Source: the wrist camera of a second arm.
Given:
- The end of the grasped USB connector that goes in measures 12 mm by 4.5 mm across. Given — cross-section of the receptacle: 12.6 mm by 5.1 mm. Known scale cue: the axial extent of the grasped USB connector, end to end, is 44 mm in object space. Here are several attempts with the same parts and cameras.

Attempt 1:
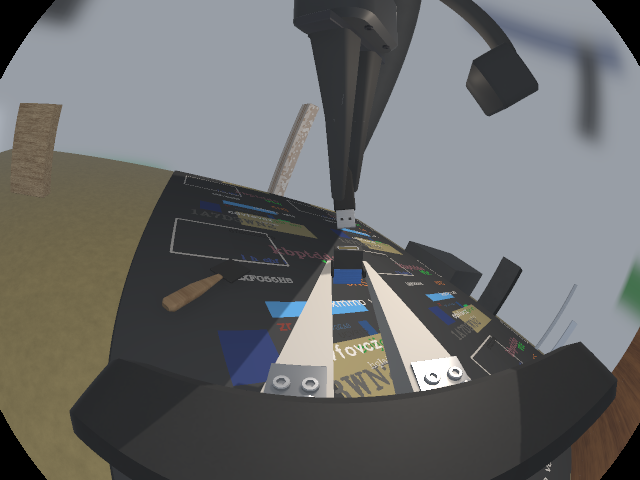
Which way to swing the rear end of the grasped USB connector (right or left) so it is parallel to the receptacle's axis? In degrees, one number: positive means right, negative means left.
7

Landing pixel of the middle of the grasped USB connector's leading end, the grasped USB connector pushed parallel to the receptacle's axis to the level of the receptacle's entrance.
(345, 246)

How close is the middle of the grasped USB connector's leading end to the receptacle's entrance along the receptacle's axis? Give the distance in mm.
12.9 mm

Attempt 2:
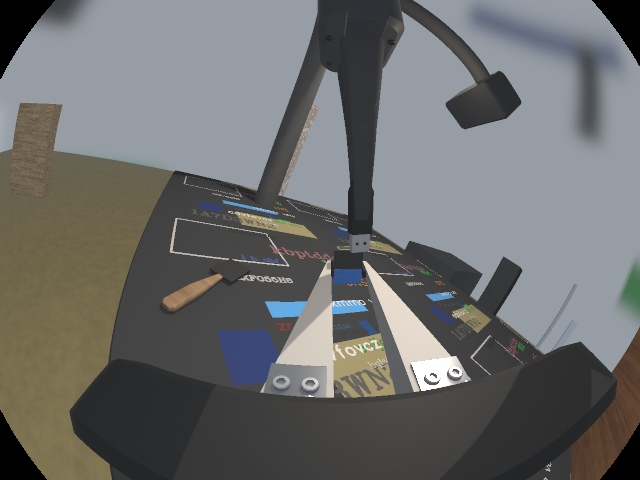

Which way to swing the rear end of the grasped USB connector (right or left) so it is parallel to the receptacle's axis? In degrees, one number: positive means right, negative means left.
1

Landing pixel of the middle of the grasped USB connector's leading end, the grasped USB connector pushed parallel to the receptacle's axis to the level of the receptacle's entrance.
(359, 251)

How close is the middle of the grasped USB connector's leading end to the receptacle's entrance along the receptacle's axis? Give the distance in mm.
0.3 mm
